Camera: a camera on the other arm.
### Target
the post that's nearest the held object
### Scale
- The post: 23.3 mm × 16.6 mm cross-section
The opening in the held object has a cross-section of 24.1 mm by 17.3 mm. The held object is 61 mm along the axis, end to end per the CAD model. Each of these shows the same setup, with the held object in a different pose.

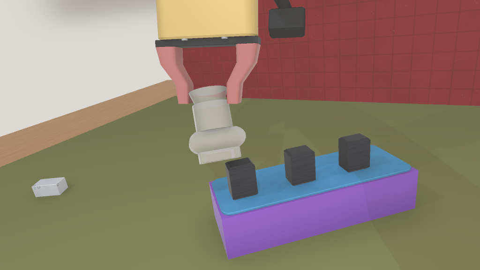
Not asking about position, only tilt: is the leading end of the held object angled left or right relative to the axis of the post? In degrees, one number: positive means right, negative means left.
2

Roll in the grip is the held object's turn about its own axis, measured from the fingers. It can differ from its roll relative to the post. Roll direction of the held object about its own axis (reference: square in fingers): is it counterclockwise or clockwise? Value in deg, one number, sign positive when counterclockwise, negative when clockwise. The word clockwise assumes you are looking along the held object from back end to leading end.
21

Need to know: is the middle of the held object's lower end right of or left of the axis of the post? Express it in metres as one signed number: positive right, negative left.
-0.0165

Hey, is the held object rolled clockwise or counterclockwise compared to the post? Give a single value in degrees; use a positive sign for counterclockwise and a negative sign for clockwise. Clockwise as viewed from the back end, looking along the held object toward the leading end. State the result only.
-1

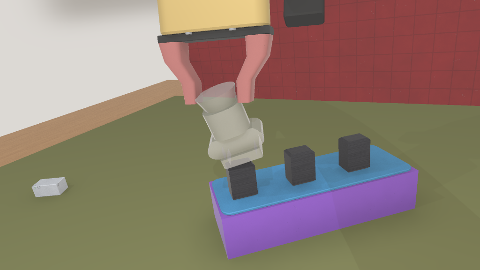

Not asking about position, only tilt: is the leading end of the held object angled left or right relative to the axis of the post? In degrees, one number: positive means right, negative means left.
15

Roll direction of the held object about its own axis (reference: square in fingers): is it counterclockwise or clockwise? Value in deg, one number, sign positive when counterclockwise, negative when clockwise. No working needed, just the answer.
13

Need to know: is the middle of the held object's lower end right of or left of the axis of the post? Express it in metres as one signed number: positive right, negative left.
0.0047

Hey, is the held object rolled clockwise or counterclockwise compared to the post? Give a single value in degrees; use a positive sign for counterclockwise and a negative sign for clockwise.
-17

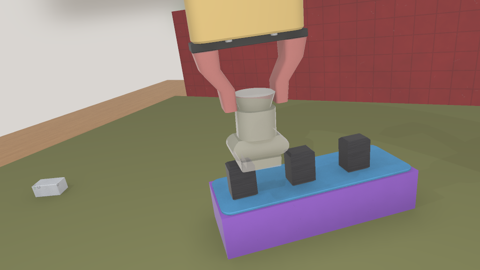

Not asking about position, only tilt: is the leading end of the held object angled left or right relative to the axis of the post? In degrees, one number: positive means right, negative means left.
-3

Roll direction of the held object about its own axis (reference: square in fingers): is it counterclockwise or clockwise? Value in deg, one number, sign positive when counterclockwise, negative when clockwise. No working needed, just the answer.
0

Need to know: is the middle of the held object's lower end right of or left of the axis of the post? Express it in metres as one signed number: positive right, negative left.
0.0159

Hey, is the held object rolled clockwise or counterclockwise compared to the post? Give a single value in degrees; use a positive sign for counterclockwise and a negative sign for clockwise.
0

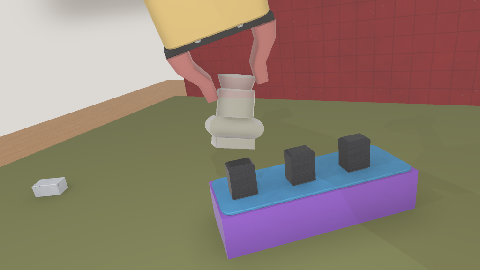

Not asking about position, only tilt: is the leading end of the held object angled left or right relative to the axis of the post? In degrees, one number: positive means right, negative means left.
-11

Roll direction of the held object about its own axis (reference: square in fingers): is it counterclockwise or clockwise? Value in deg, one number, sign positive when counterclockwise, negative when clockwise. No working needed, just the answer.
12

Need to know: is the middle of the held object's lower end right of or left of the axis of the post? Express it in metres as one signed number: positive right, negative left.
-0.0041

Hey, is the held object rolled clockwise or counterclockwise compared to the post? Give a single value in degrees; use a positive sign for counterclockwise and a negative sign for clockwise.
0

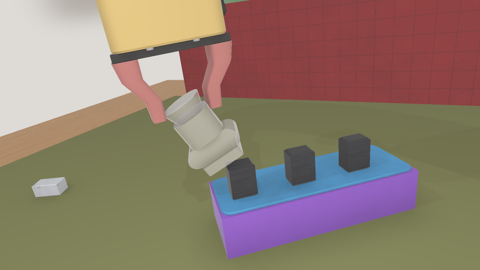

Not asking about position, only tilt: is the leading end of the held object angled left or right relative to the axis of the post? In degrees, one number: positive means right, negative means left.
28

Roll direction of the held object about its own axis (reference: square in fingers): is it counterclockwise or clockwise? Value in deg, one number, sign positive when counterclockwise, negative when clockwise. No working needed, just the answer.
-18

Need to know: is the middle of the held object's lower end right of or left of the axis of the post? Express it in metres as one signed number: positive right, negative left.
-0.0113

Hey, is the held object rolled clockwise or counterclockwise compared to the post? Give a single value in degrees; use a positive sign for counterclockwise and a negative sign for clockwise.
-9

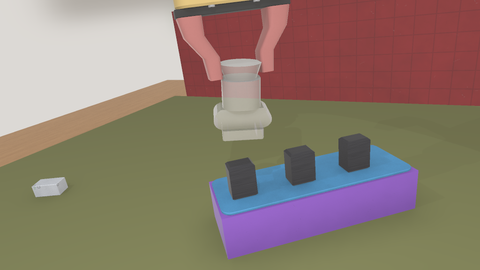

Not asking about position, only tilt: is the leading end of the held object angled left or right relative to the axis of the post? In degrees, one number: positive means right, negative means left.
-5

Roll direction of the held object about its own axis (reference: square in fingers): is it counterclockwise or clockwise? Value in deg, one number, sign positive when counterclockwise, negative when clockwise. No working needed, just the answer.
-10

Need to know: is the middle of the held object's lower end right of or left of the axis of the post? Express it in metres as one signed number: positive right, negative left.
0.0055

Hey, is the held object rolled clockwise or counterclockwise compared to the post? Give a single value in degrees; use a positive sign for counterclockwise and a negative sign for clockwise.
-9

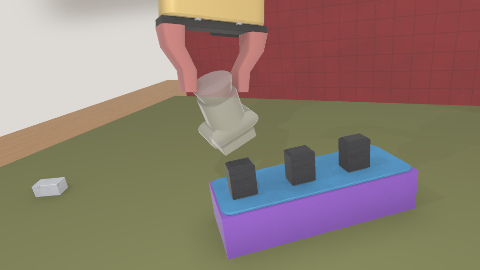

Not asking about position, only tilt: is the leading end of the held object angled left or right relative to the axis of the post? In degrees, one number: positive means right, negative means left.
11

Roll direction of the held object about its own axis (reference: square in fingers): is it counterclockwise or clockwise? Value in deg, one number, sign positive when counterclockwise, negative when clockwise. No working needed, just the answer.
6

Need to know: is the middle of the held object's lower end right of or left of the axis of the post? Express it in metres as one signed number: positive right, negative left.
-0.0021

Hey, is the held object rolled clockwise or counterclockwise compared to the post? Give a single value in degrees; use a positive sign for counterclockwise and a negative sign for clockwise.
15
